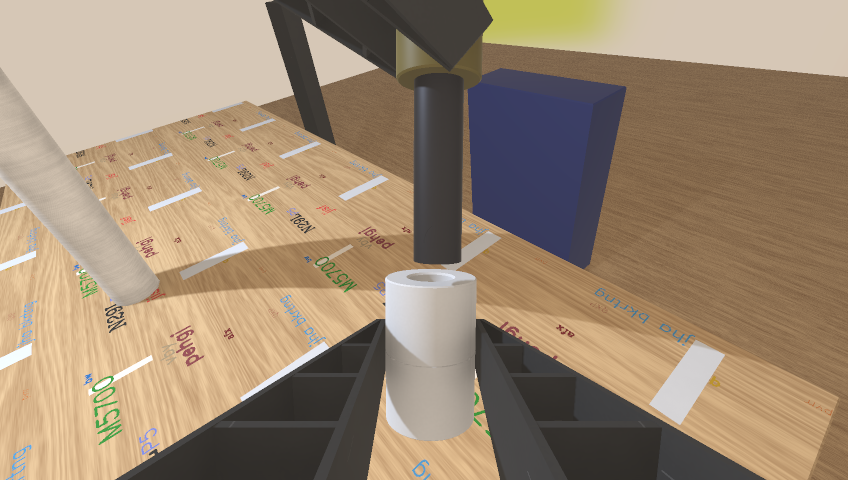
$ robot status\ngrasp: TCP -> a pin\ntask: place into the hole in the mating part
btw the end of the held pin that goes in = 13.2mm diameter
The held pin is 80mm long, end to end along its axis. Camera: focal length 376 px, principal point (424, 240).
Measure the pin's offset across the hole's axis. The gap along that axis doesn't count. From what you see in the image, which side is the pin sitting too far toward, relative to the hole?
The right

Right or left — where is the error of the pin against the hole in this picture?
Right

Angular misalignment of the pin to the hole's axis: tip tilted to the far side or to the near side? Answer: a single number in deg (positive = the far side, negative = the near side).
0.0

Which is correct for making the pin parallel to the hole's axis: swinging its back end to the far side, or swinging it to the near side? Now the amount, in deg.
0.0°

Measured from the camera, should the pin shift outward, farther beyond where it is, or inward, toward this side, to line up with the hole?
Outward
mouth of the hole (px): (430, 276)
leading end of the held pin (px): (437, 260)
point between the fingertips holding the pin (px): (457, 65)
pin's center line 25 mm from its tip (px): (438, 168)
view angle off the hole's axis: 78.7°
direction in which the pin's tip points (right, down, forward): [-0.01, 1.00, 0.10]
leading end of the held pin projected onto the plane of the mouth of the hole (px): (437, 285)
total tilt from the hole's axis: 0.0°
